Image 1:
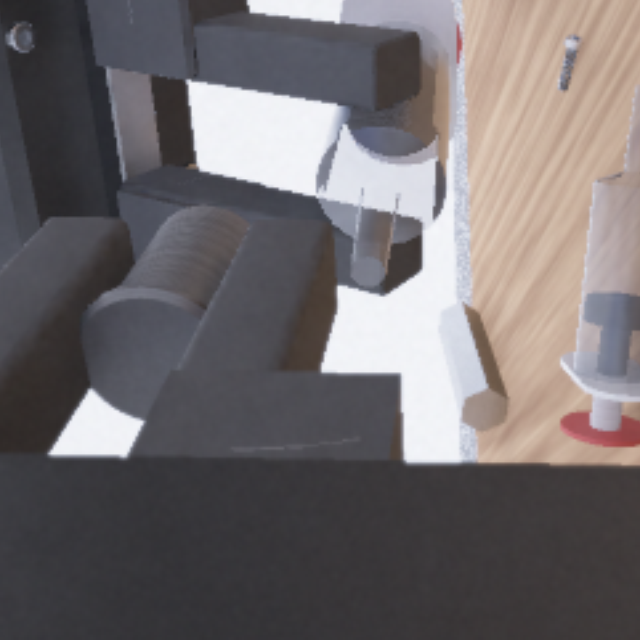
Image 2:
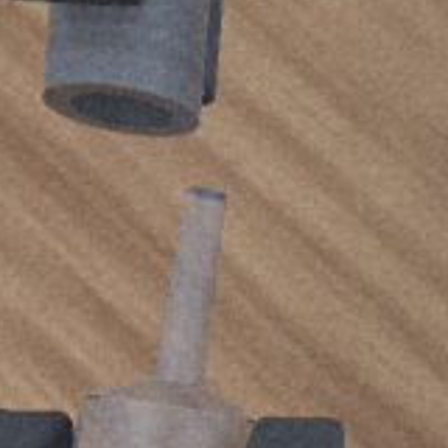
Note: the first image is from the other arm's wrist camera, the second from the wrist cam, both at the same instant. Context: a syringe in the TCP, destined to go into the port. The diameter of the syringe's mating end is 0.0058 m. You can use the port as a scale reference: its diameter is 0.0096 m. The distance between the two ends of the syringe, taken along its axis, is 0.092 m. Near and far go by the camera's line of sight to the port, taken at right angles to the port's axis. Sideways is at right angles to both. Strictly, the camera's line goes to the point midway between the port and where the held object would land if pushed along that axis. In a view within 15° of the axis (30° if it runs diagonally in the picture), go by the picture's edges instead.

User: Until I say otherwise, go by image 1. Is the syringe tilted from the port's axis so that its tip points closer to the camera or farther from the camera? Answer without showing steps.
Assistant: Farther
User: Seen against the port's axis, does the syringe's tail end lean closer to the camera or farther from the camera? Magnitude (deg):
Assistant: Closer, 3°
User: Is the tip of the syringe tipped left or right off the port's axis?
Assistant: Right
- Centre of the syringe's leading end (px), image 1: (367, 272)
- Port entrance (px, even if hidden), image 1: (211, 256)
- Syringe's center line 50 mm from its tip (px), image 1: (391, 122)
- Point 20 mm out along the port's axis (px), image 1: (245, 195)
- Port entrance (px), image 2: (122, 111)
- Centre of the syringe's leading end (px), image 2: (206, 193)
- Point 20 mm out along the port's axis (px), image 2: (106, 322)
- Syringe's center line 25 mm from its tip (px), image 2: (173, 411)
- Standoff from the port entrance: 2.2 mm
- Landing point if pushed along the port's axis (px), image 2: (207, 174)
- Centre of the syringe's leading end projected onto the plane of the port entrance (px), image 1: (366, 280)
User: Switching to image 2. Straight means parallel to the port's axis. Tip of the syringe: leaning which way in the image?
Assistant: Right
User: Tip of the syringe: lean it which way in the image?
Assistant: Left
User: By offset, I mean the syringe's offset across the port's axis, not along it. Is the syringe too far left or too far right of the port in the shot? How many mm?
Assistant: Right, 8.9 mm
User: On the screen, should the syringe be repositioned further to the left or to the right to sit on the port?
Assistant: It should be repositioned further to the left.
